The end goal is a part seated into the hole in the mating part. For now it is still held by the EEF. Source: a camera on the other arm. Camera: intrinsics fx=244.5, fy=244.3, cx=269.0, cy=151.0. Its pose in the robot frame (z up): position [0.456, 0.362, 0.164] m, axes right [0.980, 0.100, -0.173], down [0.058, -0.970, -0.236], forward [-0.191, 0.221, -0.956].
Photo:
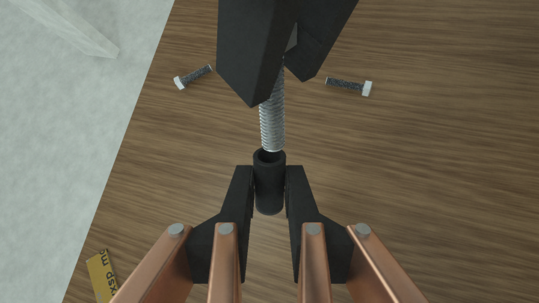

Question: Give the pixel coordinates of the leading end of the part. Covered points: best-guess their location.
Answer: (273, 145)
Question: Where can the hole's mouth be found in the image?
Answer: (269, 155)
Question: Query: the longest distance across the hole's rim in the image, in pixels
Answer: 25 px
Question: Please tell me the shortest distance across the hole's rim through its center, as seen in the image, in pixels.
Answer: 15 px
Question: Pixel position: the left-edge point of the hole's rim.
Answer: (257, 155)
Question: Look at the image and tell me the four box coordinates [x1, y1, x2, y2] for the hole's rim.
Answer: [257, 148, 281, 163]
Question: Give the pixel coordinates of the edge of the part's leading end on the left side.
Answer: (262, 145)
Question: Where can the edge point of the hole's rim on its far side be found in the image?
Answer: (269, 148)
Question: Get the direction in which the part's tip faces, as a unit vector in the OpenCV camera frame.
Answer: [0.05, 0.78, 0.63]
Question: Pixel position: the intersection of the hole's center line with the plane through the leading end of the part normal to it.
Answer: (269, 143)
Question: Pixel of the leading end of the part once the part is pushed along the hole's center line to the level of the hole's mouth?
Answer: (273, 157)
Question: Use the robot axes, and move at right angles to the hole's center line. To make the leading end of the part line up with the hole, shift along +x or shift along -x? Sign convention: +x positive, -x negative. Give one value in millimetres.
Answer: -2
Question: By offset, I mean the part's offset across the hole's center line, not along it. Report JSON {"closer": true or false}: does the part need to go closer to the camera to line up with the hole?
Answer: {"closer": false}
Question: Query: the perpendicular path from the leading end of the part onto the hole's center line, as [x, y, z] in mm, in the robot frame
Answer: [-2.0, 1.1, -0.8]
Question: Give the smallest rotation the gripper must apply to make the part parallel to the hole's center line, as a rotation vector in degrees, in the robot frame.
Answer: [-3, 2, -1]
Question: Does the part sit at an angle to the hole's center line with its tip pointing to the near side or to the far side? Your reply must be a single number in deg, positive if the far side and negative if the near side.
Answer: 2
